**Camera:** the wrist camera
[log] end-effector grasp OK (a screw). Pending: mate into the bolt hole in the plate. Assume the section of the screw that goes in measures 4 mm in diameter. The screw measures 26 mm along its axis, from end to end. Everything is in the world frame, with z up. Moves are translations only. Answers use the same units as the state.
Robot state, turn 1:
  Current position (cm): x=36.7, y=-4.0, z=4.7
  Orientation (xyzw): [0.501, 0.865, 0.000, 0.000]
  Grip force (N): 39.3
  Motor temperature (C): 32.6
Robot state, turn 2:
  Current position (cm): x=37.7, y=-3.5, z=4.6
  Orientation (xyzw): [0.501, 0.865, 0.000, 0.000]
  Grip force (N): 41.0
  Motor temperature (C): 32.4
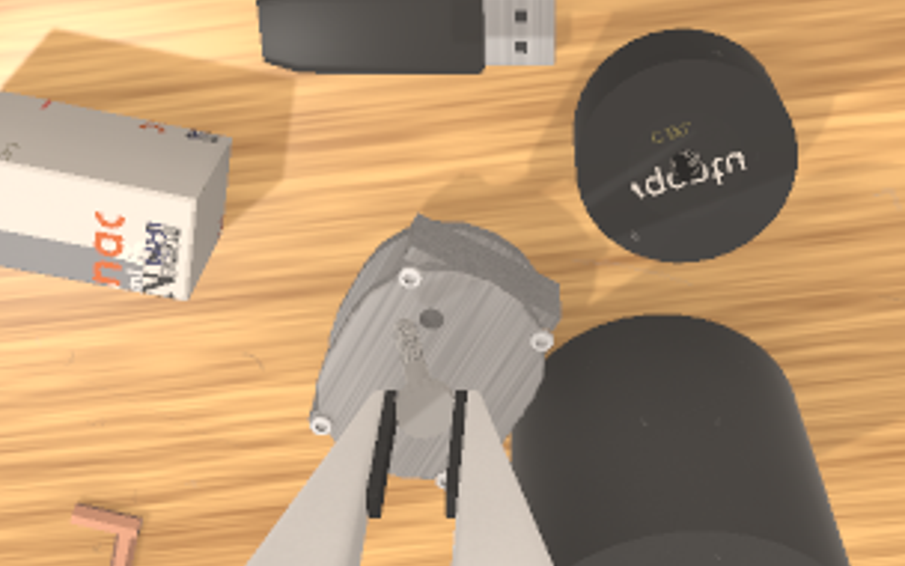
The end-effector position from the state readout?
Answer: x=37.7, y=-3.5, z=4.6

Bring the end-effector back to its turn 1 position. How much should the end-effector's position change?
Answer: x=-1.0, y=-0.5, z=0.1
